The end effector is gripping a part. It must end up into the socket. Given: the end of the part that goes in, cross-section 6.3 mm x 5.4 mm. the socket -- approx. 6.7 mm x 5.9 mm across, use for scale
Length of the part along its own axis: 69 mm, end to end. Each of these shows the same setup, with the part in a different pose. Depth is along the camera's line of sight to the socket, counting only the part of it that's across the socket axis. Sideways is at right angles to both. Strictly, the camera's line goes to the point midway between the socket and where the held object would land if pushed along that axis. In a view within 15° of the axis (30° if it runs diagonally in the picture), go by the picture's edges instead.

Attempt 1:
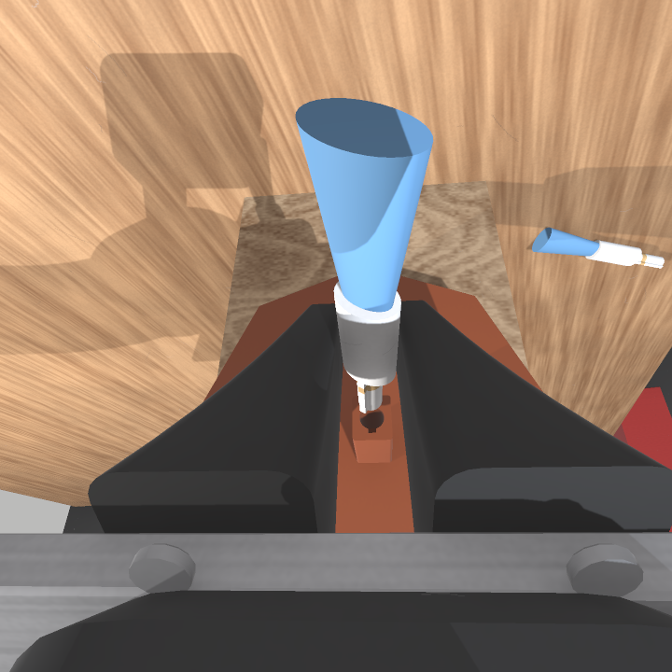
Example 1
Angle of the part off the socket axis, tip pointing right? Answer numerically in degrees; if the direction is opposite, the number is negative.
-1
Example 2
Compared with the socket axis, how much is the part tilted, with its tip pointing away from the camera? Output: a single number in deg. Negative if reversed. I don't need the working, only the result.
-1
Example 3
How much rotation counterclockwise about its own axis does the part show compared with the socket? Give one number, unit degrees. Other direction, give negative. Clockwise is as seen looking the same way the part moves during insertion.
-30

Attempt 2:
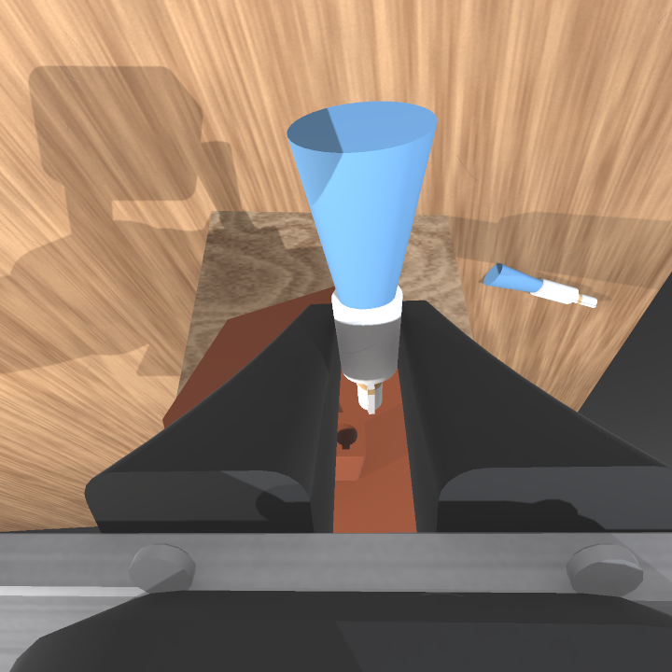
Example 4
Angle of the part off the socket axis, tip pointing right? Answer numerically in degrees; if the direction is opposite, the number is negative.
6
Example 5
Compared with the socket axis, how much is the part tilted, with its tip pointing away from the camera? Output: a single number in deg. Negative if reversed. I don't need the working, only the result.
3
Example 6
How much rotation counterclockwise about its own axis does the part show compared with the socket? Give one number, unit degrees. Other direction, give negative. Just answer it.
2

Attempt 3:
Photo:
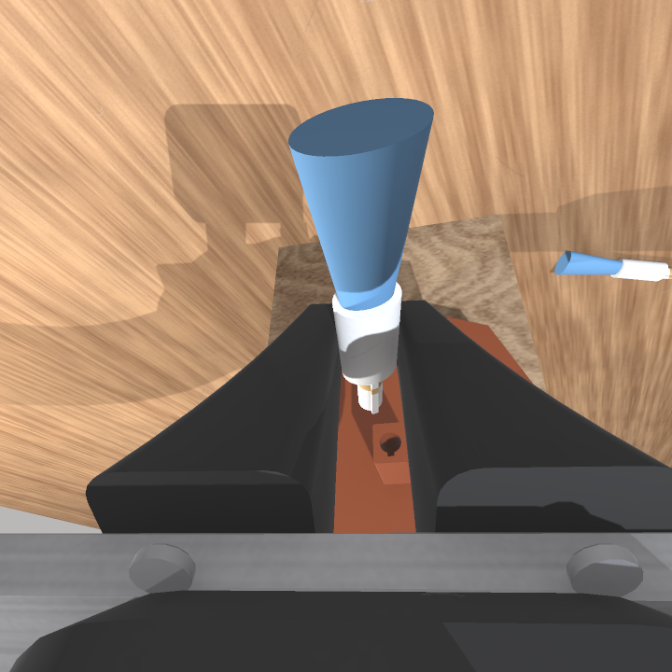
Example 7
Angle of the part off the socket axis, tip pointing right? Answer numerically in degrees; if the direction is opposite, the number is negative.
-7
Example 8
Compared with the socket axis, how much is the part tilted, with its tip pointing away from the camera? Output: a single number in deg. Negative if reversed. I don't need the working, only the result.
4
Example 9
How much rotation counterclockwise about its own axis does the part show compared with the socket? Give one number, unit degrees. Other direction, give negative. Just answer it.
17

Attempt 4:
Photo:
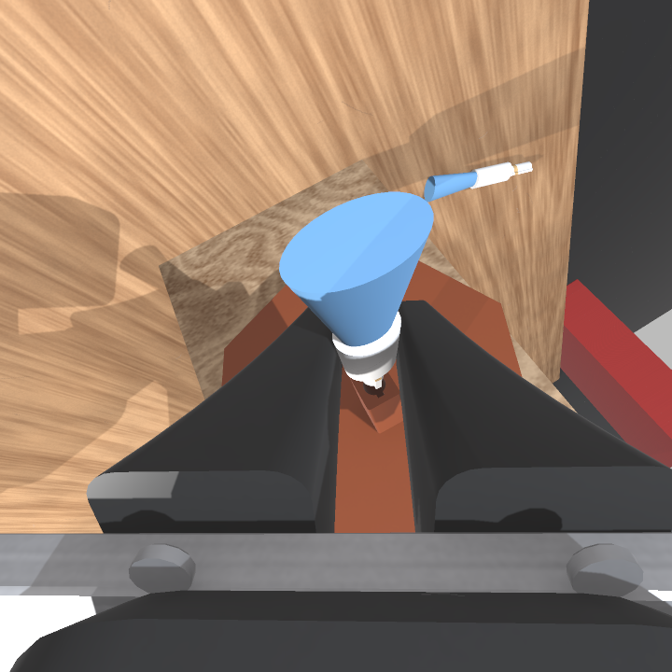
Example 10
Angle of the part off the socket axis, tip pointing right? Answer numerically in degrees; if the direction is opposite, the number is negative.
-2
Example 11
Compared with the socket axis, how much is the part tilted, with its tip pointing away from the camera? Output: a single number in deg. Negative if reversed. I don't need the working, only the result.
15
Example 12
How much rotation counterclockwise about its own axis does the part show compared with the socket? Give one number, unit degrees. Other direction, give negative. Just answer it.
-3

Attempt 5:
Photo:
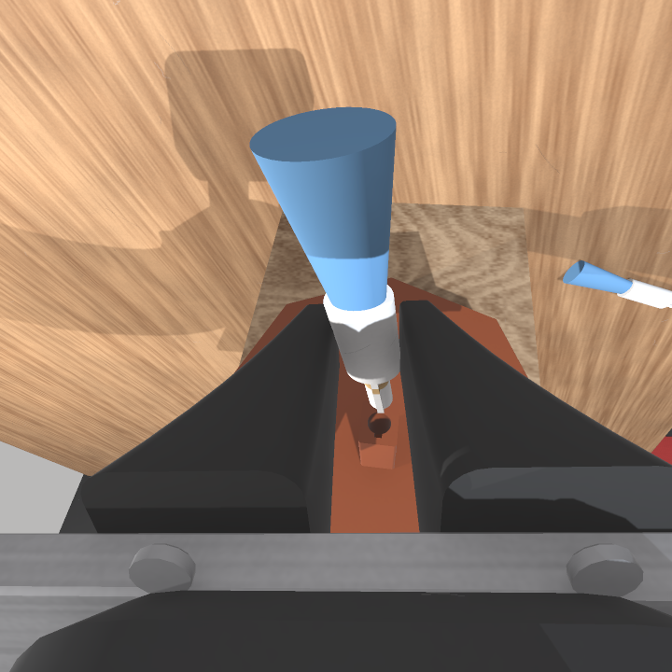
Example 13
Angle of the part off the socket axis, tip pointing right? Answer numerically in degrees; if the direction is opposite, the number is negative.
5
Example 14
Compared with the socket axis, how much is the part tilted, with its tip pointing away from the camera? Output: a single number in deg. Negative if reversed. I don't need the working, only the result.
1
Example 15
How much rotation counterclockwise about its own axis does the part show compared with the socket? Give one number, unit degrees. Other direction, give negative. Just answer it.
5

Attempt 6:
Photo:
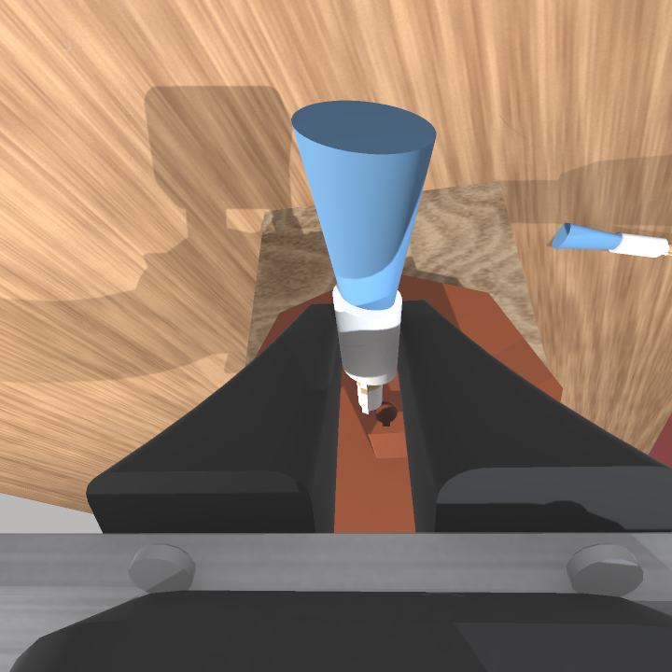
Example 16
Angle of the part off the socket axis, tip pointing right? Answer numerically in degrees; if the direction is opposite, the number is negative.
-6
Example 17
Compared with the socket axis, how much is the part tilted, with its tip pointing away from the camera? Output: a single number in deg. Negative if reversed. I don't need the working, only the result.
1
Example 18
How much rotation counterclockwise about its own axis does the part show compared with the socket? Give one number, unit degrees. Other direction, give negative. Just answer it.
-20

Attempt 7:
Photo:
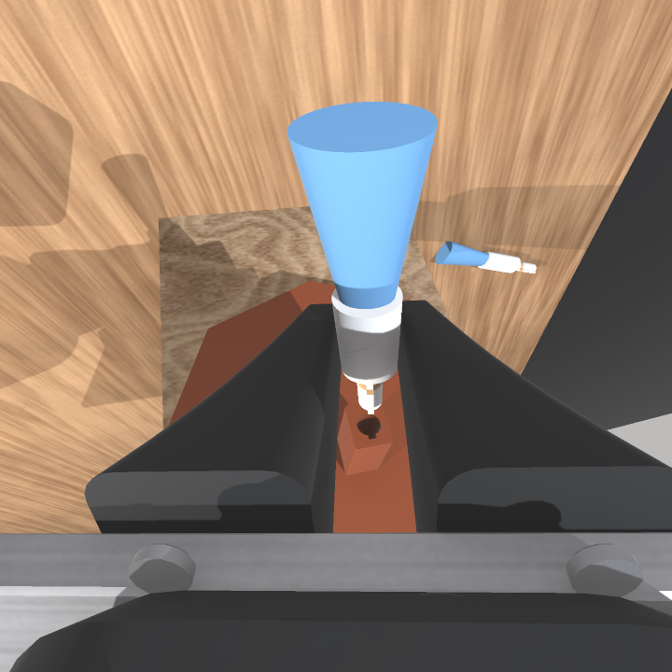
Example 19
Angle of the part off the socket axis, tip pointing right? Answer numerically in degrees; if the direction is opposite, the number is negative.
8
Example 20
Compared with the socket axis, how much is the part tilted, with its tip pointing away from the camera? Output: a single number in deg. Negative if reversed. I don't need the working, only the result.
5
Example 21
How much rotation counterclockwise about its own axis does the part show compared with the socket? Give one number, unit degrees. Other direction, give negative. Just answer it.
-13

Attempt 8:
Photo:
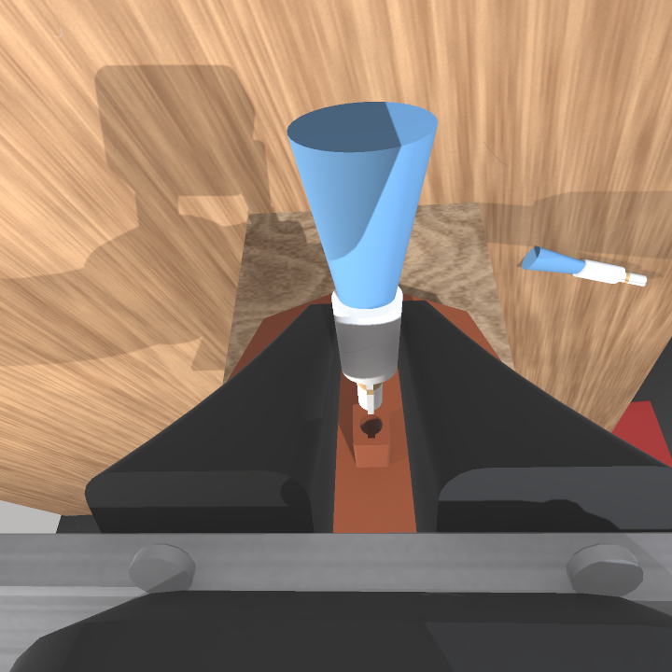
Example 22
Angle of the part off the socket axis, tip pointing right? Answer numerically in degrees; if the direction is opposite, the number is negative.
0
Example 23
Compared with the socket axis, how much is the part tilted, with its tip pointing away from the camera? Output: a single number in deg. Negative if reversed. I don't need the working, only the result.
0
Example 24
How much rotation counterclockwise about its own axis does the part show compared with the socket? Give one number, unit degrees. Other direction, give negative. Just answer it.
0
